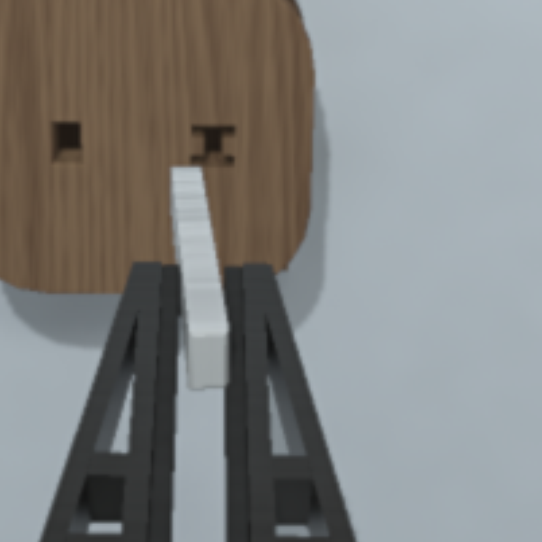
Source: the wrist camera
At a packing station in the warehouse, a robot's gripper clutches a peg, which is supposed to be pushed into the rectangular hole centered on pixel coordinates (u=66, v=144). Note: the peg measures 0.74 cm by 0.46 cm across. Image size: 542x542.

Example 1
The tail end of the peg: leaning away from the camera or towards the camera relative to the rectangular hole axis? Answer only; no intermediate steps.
Towards
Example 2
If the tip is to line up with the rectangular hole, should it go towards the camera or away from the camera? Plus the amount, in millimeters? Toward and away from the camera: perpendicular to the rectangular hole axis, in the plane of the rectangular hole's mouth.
Away, 12.6 mm
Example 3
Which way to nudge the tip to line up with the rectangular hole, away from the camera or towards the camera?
Away
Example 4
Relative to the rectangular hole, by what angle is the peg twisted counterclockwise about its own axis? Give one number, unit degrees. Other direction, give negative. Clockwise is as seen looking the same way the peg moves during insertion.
0.0
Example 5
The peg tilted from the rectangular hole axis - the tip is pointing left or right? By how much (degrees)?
Left, 4.0°
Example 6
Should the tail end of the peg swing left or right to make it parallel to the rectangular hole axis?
Left
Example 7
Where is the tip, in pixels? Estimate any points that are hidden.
(185, 187)
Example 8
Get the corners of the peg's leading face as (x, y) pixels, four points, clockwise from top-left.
(174, 168), (197, 168), (196, 206), (174, 206)
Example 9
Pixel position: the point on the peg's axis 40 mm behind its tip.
(202, 318)
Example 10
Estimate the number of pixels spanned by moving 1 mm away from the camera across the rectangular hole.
4.8
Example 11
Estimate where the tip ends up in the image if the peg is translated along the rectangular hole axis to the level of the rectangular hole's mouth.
(190, 105)
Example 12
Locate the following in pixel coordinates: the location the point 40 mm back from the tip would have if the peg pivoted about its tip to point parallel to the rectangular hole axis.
(178, 324)
